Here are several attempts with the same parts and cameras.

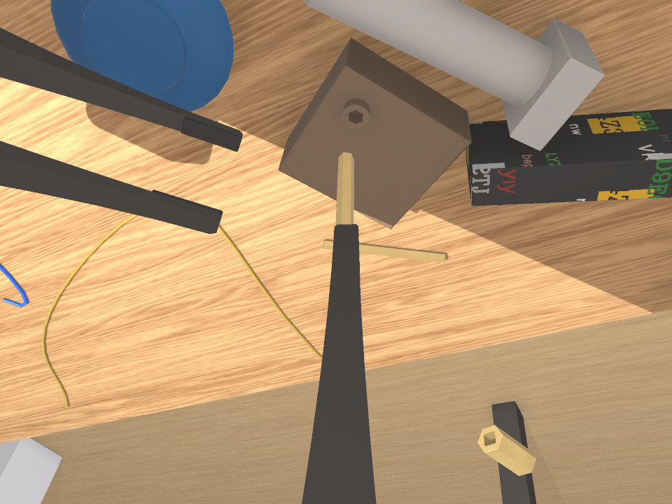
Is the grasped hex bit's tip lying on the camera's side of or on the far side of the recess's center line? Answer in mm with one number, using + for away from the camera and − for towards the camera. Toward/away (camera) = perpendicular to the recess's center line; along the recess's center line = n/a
-0.6
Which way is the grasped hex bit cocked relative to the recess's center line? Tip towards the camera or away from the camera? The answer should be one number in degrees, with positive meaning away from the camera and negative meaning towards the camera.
+4.5
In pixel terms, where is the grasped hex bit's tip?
[346, 158]
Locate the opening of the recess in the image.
[355, 117]
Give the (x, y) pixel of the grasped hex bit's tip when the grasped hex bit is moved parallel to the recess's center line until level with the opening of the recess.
[352, 115]

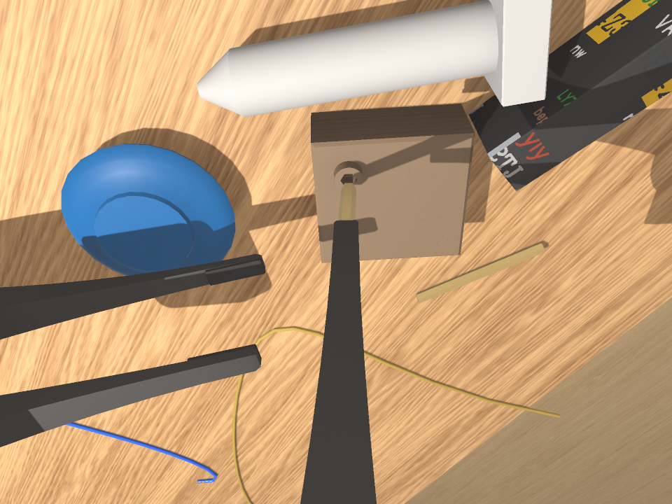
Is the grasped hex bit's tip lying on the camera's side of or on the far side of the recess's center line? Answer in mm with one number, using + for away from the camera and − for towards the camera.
-0.1
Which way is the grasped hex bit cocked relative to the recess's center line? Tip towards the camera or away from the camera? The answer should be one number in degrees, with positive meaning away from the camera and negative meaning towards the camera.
+12.1
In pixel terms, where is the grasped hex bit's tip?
[348, 188]
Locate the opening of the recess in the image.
[348, 180]
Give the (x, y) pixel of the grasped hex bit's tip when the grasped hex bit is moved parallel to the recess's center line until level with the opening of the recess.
[348, 180]

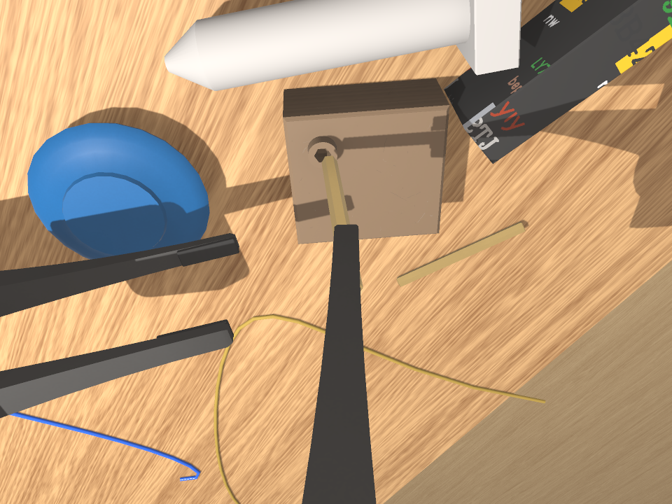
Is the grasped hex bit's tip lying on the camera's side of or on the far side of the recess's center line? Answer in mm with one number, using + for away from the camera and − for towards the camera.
-1.6
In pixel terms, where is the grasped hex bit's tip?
[329, 161]
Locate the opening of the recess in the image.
[322, 155]
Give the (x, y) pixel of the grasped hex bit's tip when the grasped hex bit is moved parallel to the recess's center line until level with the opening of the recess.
[328, 150]

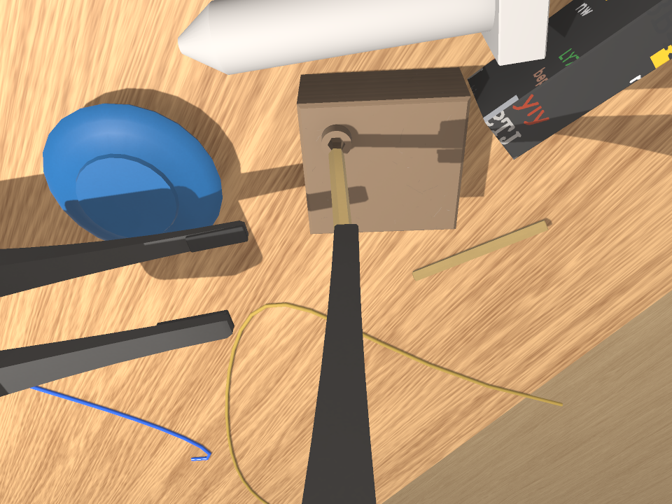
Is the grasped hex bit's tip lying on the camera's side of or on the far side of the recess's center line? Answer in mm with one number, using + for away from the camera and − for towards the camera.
+1.2
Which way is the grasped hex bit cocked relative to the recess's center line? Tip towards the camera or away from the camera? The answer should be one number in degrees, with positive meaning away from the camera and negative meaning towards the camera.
-1.3
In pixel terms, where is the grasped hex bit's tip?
[336, 154]
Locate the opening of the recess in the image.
[336, 144]
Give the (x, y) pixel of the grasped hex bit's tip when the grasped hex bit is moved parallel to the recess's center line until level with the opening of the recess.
[336, 147]

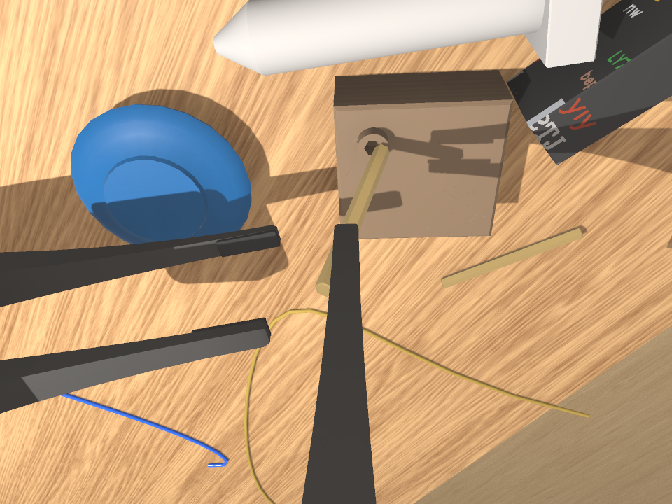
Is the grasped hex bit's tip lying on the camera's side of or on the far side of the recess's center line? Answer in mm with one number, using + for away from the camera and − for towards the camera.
+0.7
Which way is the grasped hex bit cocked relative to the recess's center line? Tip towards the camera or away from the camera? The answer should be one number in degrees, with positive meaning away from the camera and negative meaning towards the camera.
-3.3
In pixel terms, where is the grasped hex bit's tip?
[382, 150]
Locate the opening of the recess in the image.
[373, 148]
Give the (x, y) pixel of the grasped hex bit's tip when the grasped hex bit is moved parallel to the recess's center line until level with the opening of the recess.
[382, 149]

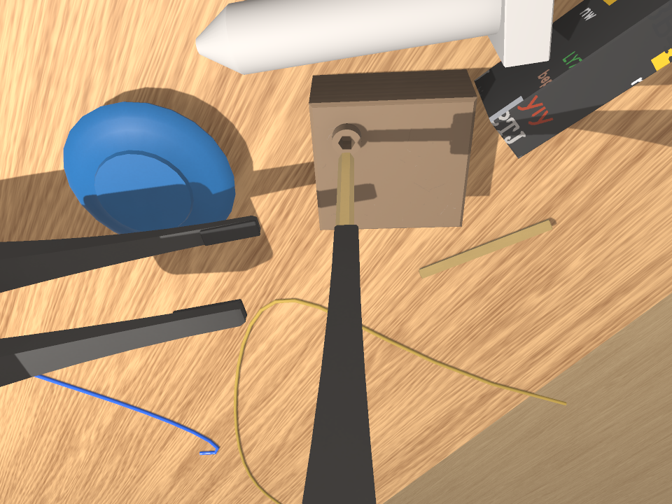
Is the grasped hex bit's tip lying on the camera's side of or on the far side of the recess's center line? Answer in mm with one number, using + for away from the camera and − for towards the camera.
0.0
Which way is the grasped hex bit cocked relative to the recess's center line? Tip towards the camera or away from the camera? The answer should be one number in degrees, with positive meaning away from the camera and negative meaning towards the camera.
0.0
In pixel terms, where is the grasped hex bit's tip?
[346, 158]
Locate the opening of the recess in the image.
[346, 142]
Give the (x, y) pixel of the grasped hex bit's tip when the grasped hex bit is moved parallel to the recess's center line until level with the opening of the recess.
[346, 142]
